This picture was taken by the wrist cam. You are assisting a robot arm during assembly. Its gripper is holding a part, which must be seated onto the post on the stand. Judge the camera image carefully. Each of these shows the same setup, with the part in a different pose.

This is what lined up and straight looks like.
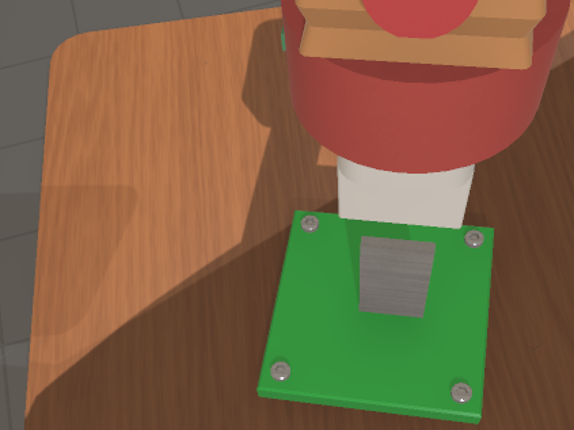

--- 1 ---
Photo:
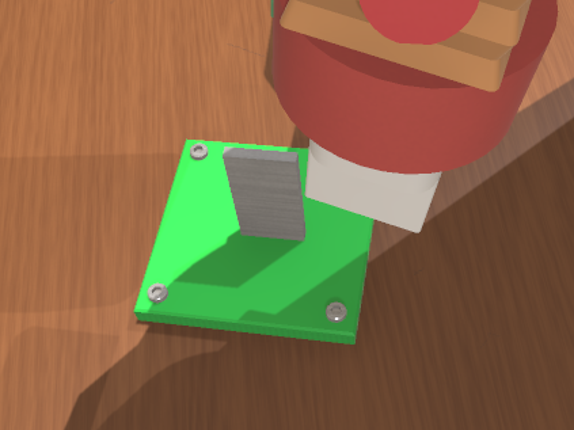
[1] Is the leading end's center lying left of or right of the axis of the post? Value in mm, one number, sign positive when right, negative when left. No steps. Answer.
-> 23
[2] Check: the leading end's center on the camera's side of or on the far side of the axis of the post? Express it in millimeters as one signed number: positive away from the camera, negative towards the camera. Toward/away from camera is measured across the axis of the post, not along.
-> -17
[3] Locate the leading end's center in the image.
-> [369, 195]

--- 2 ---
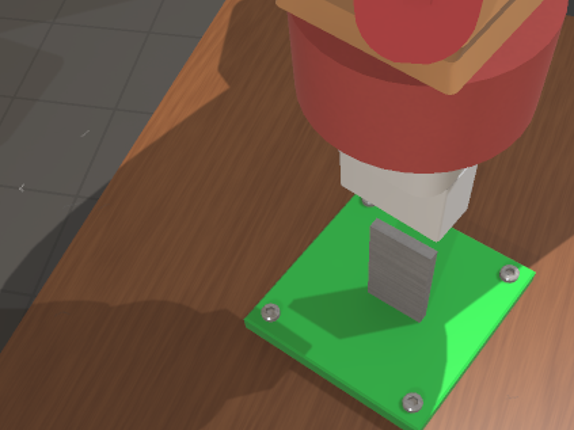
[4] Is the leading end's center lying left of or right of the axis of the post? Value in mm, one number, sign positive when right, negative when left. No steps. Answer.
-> -1
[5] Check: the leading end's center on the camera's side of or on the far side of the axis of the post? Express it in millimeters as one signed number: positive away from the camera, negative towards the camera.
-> -2
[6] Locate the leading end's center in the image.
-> [403, 196]

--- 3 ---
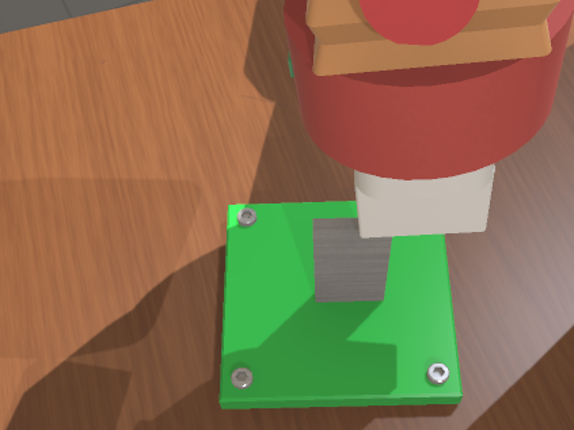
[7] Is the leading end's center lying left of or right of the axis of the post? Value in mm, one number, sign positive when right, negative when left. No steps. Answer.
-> 14
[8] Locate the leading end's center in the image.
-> [421, 214]

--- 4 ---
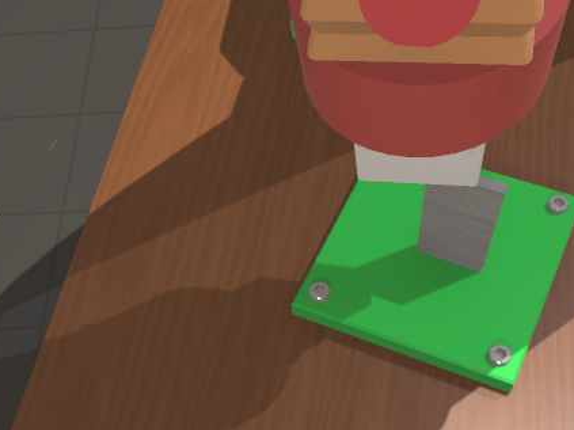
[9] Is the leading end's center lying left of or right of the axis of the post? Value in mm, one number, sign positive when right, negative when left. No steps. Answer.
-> -11
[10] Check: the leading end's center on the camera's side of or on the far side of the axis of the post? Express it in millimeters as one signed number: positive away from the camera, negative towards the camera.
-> 1
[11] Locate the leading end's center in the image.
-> [419, 160]
